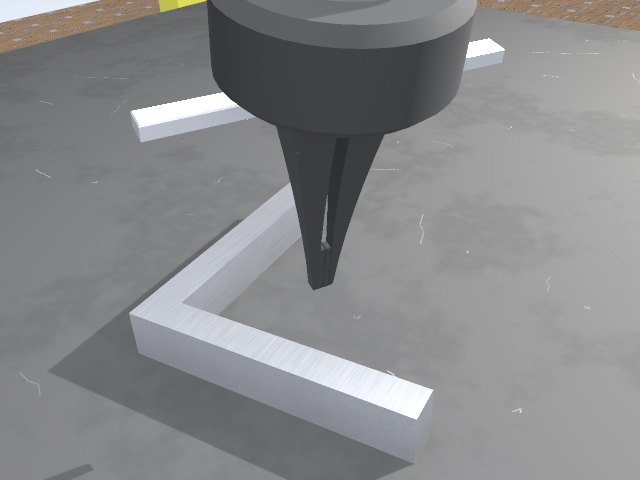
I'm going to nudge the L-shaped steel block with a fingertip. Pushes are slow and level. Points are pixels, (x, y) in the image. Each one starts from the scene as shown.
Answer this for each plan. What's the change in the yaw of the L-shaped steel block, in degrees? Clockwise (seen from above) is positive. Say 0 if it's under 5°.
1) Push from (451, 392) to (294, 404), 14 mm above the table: 17
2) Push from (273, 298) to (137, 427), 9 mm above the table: 0
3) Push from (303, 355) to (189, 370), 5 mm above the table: 23
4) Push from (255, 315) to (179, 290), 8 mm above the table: 0
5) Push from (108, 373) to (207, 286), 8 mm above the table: 26
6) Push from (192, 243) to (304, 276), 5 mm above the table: 26
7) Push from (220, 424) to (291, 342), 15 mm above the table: -12
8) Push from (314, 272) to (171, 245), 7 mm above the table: -28
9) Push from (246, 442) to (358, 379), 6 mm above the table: -17
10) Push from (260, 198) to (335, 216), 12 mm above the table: 17
